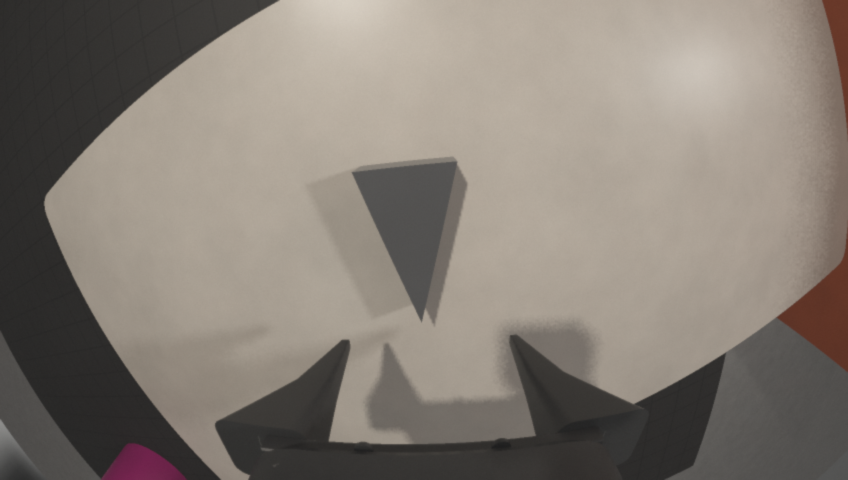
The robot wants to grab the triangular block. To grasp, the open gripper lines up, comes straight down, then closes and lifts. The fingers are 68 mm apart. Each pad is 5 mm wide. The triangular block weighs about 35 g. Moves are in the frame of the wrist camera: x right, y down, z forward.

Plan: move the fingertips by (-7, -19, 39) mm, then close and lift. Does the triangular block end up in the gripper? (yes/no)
yes

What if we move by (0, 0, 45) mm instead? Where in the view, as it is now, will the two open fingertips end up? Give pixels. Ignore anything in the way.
(366, 320) and (490, 317)

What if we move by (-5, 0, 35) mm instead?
(353, 324) and (485, 321)

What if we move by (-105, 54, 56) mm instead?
(219, 387) and (312, 396)

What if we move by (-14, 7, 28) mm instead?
(335, 341) and (469, 339)

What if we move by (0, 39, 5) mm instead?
(356, 418) and (502, 414)

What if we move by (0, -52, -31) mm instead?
(329, 216) and (533, 211)

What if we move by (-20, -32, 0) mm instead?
(303, 269) and (464, 265)

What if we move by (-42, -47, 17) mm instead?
(271, 234) and (411, 230)
